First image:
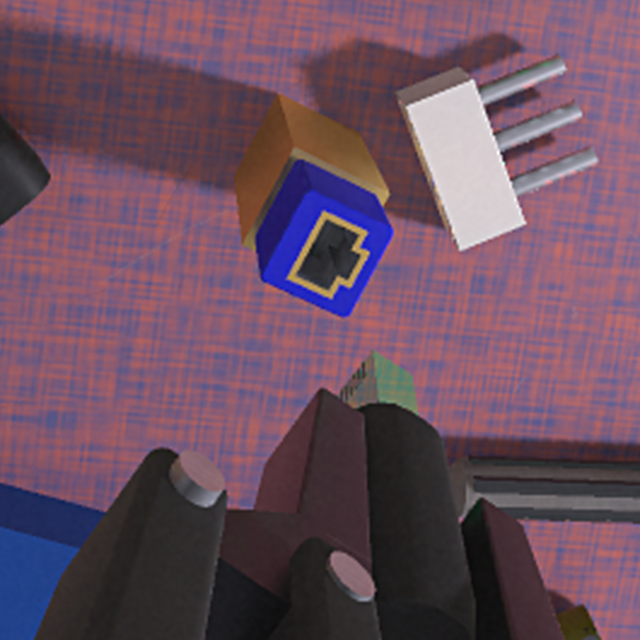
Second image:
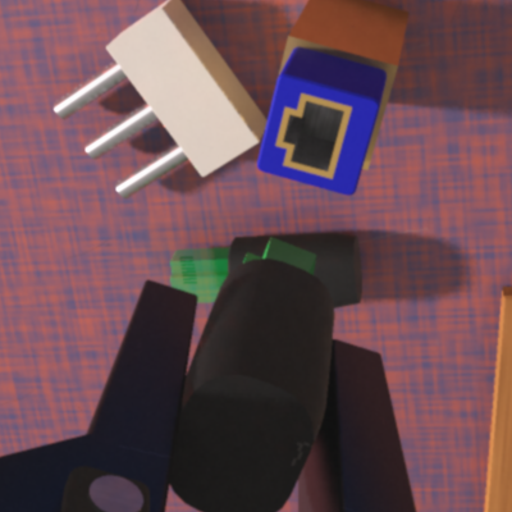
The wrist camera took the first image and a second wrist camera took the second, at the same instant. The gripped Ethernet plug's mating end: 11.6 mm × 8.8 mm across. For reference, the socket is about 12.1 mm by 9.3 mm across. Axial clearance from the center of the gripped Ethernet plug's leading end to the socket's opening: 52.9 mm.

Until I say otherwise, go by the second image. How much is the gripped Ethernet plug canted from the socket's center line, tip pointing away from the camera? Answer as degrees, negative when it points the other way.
7
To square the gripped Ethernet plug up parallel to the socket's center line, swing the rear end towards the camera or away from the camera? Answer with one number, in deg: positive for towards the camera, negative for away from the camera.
-7
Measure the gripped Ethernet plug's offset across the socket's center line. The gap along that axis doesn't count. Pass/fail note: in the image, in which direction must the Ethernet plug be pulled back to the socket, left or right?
Left
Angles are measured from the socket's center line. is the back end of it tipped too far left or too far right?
right
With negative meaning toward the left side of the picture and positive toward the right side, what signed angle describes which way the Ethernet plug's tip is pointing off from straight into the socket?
-2°
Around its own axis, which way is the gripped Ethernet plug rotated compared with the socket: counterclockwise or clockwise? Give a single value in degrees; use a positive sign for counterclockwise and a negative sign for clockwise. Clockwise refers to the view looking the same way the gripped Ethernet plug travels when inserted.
-7
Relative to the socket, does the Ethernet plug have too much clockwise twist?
Yes.
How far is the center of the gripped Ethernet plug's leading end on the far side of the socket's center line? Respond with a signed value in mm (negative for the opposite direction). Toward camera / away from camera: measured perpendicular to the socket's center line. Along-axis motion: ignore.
1.3
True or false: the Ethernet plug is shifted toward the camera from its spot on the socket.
False
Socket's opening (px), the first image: [327, 255]
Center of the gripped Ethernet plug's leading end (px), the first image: [367, 392]
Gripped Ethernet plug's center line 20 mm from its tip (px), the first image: [377, 492]
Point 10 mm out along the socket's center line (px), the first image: [334, 277]
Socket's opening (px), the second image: [317, 136]
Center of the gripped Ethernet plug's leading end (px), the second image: [278, 282]
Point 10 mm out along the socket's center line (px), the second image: [309, 156]
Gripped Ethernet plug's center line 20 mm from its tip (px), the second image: [264, 343]
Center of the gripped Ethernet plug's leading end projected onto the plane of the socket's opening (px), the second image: [324, 146]
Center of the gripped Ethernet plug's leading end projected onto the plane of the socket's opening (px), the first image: [322, 244]
